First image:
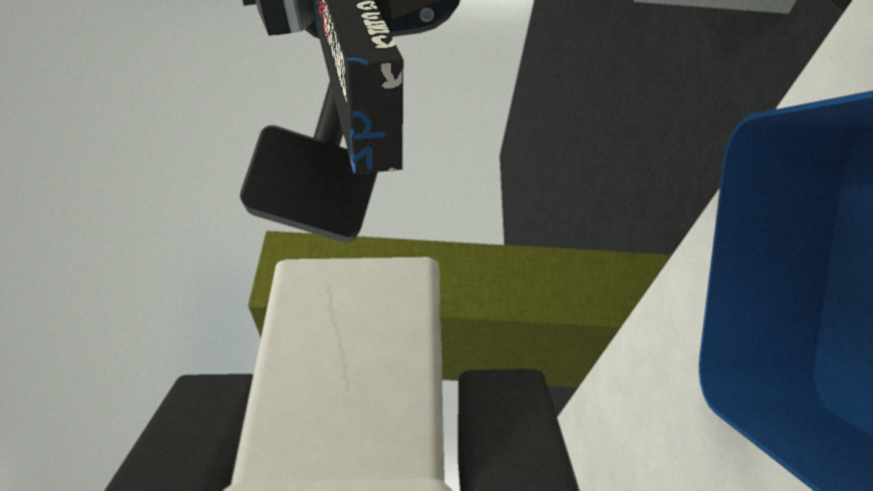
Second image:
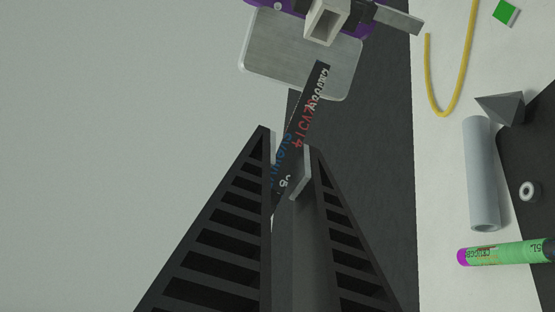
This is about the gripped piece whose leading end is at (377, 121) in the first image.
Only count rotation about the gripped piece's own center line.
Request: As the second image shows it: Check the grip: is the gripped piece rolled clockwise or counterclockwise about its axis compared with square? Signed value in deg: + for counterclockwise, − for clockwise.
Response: 9
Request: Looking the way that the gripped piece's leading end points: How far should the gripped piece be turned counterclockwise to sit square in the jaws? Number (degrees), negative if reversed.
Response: -9
